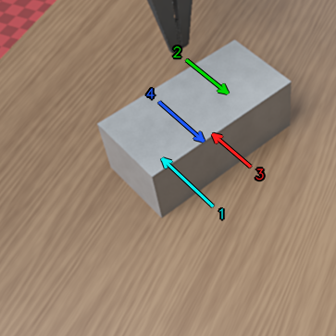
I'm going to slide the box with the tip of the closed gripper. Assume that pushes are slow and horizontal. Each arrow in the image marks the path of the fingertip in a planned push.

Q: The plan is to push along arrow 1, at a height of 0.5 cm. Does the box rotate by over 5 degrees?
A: Yes.
